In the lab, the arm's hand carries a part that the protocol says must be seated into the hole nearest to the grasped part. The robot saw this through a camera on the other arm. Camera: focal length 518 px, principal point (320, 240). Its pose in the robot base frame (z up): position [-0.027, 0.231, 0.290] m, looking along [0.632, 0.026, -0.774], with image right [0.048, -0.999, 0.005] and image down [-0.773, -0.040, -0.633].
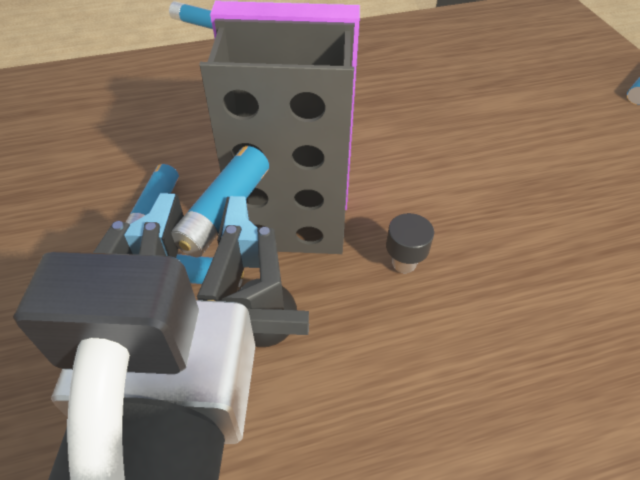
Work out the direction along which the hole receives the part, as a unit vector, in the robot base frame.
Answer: [1.00, 0.00, 0.00]
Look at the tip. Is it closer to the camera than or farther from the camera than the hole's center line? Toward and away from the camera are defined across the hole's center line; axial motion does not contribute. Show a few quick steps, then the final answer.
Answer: Tip at (254, 159), hole at (247, 155)
Gap along the axis ≈ 11.7 mm
Pushed straight in, it lands at (257, 145)
Its miss has a component of 12.2 px closer to the camera
Scale that way ≈ 1.33 px/mm
Offset = 12.2 / 1.33 = 9.2 mm
=> closer
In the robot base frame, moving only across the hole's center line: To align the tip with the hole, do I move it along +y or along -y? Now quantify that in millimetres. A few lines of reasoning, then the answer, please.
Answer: Move right ≈ -4.2 mm, along [0.00, -0.97, -0.24]
Move farther from the camera ≈ 9.2 mm, along [0.00, 0.24, -0.97]
y: -4.2 × -0.97 + 9.2 × 0.24 = 6.3 mm
=> +y, 6.3 mm
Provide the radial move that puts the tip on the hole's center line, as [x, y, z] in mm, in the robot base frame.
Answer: [0.0, 6.3, -7.9]
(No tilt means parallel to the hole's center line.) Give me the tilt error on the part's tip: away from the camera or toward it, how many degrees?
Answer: Toward the camera, 7°
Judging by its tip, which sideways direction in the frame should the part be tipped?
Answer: Left
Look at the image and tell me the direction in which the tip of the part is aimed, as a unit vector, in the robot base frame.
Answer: [0.92, -0.39, 0.02]
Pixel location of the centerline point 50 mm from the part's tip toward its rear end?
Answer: (203, 222)
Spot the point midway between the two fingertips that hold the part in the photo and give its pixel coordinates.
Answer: (205, 209)
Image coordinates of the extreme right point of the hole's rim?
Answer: (263, 159)
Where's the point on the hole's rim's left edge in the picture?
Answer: (231, 152)
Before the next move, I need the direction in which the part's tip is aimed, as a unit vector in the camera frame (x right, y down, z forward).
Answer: [0.43, -0.71, 0.56]
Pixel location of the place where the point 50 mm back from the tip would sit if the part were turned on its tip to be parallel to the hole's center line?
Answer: (241, 229)
